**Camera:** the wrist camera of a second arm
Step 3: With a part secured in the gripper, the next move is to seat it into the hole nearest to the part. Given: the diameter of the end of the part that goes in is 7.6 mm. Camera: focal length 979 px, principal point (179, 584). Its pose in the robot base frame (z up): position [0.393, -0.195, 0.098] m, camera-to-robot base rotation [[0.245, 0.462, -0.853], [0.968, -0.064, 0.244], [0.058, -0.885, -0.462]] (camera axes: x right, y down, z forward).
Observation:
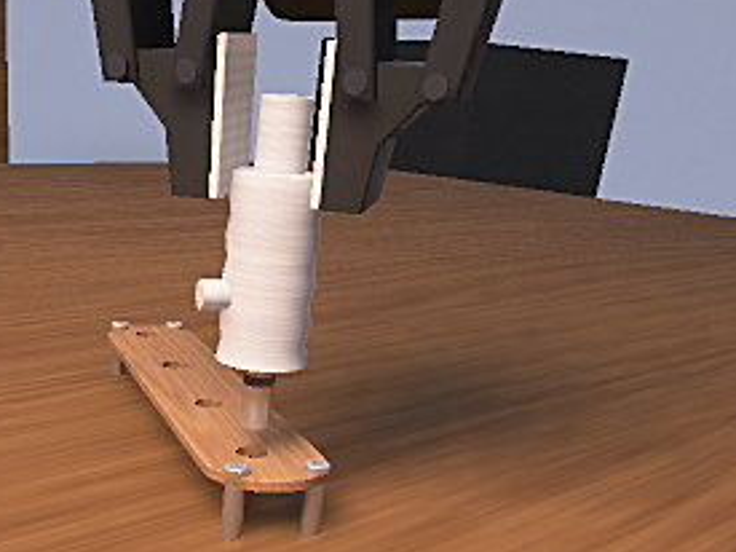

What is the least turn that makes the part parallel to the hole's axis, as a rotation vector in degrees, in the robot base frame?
[0, 0, 0]
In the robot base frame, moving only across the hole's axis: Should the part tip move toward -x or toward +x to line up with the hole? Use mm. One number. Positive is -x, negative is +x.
0.0
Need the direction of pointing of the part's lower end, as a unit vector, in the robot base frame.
[0.00, 0.00, -1.00]
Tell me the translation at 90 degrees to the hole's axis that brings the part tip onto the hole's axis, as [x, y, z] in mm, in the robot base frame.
[0.0, 0.0, 0.0]
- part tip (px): (254, 425)
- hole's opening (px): (251, 452)
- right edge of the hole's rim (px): (268, 453)
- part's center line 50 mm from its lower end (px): (276, 205)
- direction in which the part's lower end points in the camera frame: [-0.06, 0.88, 0.46]
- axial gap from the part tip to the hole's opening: 6.9 mm
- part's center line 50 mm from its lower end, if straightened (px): (275, 205)
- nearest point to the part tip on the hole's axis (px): (254, 425)
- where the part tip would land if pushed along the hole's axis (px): (251, 452)
